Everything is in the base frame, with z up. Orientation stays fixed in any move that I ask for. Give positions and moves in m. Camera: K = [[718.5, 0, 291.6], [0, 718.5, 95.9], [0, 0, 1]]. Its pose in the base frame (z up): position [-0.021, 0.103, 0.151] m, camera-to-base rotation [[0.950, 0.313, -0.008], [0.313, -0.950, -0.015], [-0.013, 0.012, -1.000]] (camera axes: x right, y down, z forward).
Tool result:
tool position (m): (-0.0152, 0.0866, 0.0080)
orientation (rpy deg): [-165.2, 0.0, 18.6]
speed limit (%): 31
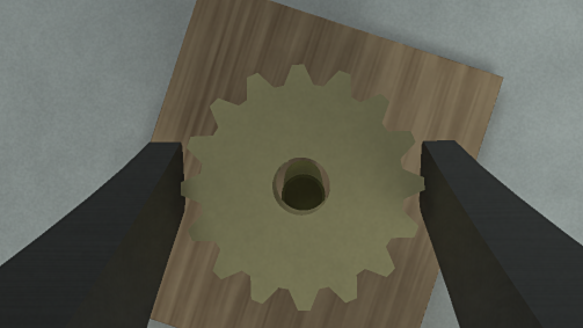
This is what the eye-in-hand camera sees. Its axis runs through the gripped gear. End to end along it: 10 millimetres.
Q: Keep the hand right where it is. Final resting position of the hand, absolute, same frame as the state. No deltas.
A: (-0.0152, 0.0866, 0.0080)

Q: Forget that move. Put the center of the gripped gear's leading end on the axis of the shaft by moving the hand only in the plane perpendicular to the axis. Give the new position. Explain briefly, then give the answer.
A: Now at (-0.0152, 0.0866, 0.0080)
Move by (0.0012, -0.0034, 0.0000)
x: -0.0152 + 0.0012 = -0.0140
y: 0.0866 - 0.0034 = 0.0832
z: 0.0080 + 0.0000 = 0.0080
So: (-0.0140, 0.0832, 0.0080)
